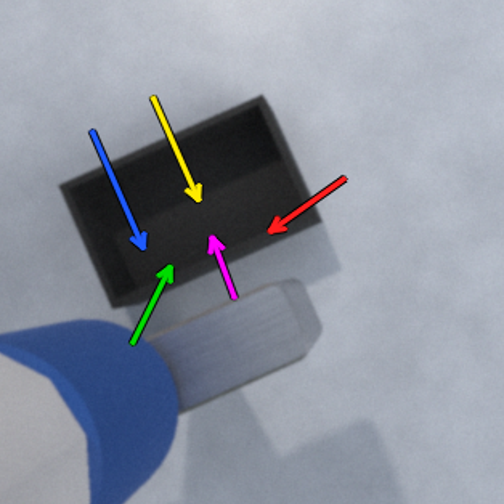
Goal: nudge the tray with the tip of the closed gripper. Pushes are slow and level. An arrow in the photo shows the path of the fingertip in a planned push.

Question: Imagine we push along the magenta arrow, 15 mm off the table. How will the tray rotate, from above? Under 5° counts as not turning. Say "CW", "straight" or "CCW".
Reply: straight

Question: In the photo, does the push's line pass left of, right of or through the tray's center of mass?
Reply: Through it

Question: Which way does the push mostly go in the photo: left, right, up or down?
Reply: up

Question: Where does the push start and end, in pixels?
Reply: From [234, 297] to [212, 237]
